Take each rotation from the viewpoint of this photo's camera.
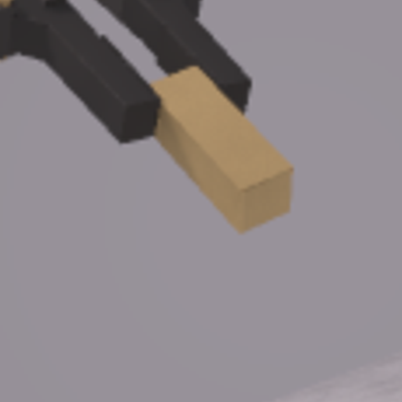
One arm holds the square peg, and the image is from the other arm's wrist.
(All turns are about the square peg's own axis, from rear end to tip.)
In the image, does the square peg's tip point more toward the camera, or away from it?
Toward

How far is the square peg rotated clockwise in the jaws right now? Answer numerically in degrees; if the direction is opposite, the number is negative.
-12

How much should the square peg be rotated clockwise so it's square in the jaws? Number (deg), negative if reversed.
12
